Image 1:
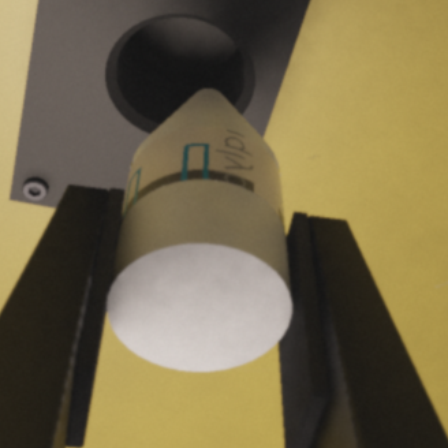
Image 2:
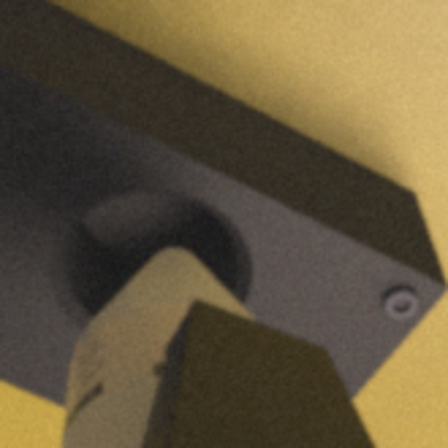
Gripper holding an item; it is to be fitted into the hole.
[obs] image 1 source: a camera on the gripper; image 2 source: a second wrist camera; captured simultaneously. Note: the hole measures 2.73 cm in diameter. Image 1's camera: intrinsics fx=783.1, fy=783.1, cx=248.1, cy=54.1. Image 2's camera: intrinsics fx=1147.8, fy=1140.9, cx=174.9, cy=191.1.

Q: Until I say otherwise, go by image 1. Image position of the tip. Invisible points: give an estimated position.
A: (208, 102)
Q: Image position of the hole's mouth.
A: (180, 80)
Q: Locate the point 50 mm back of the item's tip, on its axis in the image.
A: (200, 291)
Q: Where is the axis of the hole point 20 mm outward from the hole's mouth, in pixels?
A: (174, 138)
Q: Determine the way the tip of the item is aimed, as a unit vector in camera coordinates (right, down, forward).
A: [-0.02, -0.51, 0.86]
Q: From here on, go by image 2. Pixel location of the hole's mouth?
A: (151, 274)
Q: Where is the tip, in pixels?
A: (174, 266)
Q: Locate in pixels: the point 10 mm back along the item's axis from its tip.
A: (174, 307)
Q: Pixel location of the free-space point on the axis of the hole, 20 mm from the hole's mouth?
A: (148, 357)
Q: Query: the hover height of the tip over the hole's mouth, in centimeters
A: 0.52 cm
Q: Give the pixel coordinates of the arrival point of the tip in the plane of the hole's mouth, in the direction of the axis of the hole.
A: (174, 247)
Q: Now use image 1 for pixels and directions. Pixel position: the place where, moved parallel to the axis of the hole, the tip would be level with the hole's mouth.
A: (209, 88)
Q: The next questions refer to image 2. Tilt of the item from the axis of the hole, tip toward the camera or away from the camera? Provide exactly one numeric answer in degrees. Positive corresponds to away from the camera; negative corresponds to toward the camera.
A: 0.0
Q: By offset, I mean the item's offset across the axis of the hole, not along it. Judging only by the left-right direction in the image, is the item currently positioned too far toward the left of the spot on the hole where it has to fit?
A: No
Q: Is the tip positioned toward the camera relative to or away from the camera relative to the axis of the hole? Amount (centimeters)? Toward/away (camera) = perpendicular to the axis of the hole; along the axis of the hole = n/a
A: toward, 0.52 cm
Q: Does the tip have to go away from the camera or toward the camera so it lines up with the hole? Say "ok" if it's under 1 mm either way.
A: away
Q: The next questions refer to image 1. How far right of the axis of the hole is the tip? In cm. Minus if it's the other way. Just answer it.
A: 0.60
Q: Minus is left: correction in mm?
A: -6.0 mm
